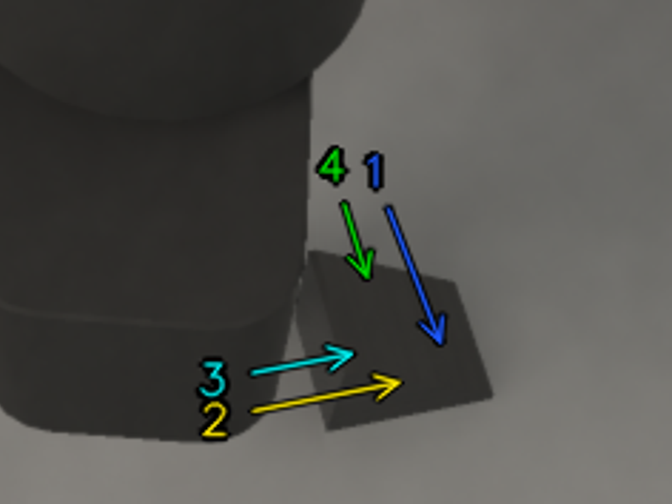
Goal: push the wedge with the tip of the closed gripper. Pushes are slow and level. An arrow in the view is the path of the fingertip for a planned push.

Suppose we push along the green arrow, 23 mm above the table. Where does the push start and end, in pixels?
From [344, 203] to [366, 276]

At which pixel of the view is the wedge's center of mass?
[375, 341]

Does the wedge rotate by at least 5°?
No.
